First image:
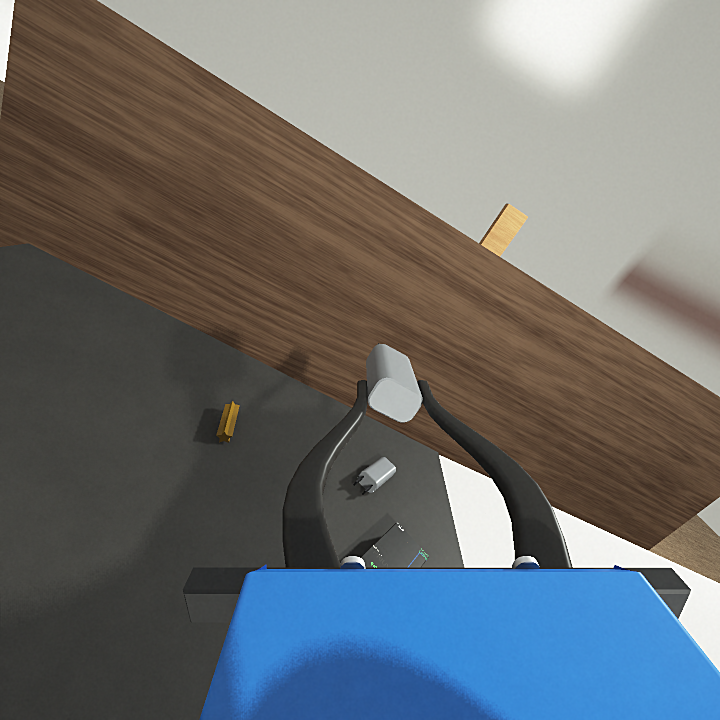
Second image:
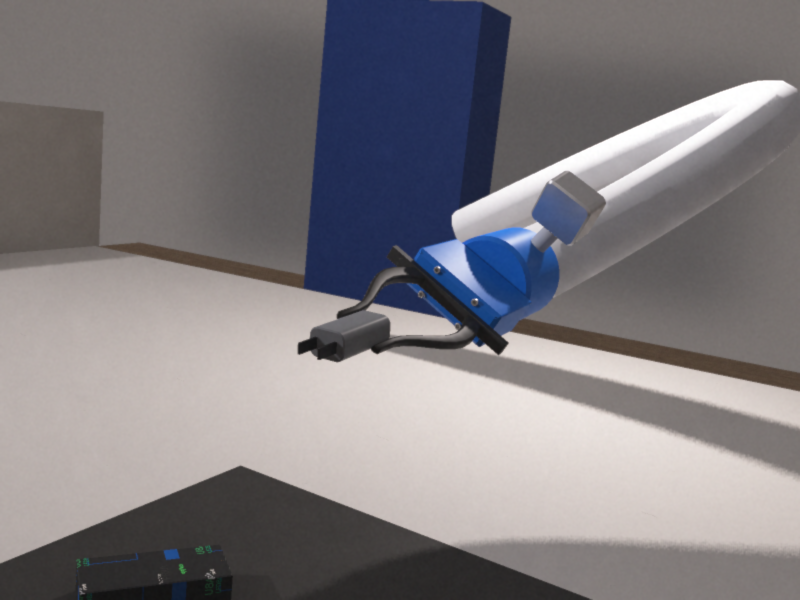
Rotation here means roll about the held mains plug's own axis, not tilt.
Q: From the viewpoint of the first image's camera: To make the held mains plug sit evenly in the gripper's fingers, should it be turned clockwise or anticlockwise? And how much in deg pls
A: 29° anticlockwise
